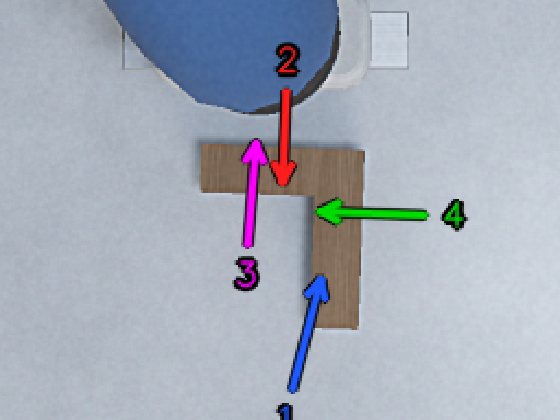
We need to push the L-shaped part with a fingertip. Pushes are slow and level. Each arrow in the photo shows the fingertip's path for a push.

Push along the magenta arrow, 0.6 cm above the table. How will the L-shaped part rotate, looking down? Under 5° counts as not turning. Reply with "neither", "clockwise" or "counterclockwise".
clockwise

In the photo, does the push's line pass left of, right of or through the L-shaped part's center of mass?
Left of it

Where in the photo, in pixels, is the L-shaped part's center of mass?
(307, 211)

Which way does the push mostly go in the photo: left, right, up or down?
up
